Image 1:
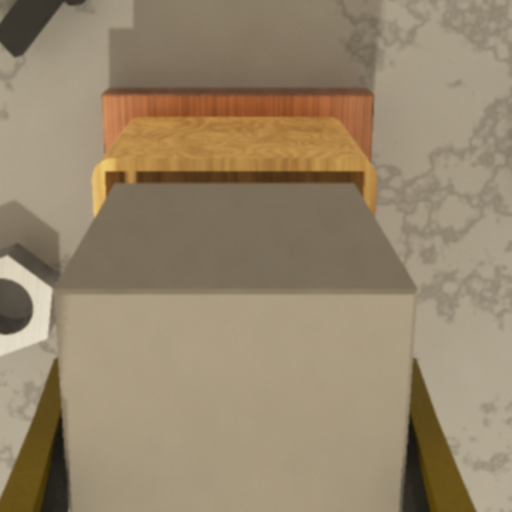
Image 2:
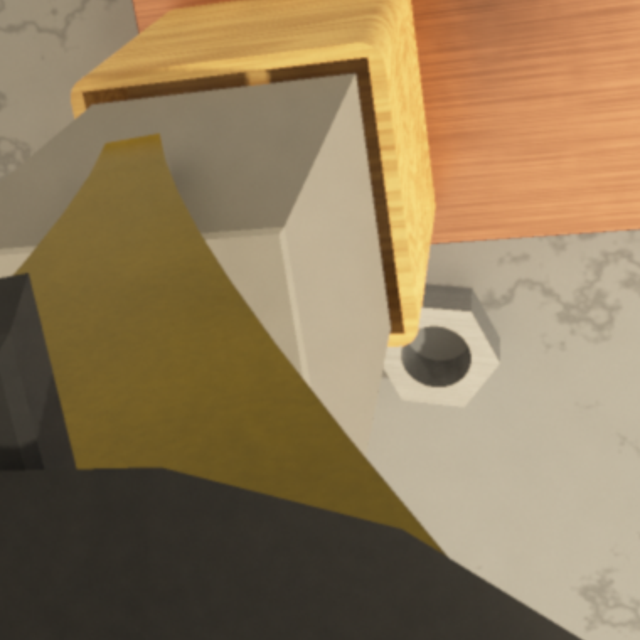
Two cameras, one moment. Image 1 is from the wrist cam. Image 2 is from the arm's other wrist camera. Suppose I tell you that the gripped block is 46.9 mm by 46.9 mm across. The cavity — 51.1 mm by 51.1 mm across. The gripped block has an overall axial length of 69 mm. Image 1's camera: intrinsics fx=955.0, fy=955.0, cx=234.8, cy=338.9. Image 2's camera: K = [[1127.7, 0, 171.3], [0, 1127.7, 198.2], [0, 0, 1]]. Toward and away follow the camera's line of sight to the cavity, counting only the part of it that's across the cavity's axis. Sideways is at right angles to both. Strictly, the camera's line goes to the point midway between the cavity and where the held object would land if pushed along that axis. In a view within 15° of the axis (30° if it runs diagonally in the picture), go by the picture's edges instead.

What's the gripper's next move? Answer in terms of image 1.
It's lined up and straight, so push it straight in.
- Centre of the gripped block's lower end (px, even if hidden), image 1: x=234, y=296
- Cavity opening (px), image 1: x=234, y=295
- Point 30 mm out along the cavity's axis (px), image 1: x=234, y=347
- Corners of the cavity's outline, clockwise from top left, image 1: x=104, y=171, x=364, y=171, x=353, y=408, x=115, y=408
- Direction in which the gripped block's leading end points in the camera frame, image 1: [0.00, -0.35, 0.94]
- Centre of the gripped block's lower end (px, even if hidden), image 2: x=242, y=215
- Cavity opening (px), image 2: x=243, y=212
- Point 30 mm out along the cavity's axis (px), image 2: x=204, y=283
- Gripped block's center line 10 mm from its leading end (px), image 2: x=229, y=237
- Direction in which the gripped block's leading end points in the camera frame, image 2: [0.26, -0.35, 0.90]
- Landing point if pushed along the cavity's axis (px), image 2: x=243, y=213
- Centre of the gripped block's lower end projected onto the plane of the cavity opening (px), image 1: x=234, y=294
